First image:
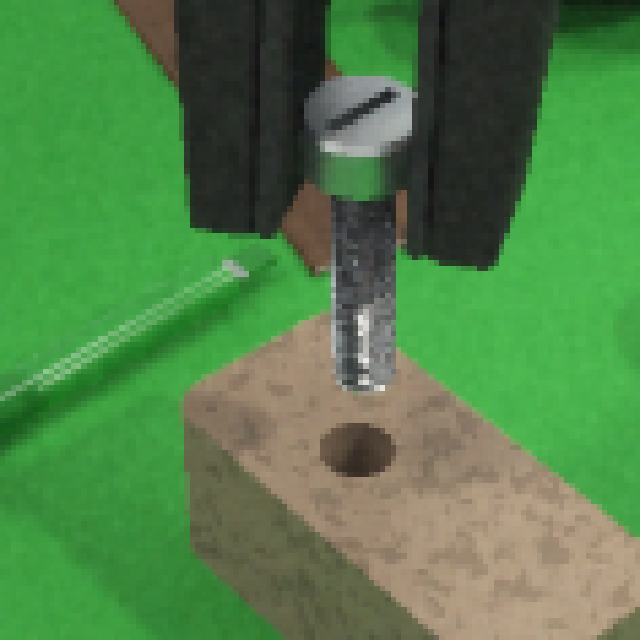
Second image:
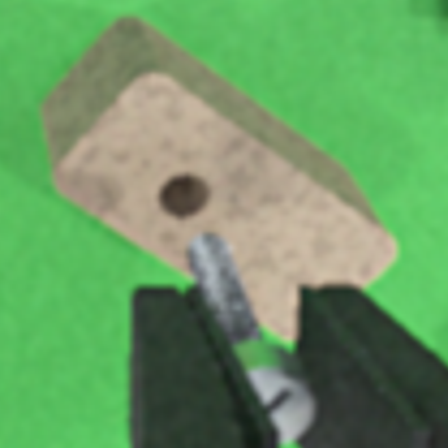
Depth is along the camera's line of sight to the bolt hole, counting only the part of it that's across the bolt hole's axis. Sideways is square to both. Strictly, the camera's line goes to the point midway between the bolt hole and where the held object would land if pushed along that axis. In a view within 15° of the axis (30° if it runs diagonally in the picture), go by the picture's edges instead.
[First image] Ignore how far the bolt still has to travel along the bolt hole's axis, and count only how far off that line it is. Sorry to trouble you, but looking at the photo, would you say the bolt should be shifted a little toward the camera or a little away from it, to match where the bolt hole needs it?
away
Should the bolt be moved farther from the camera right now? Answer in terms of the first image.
Yes
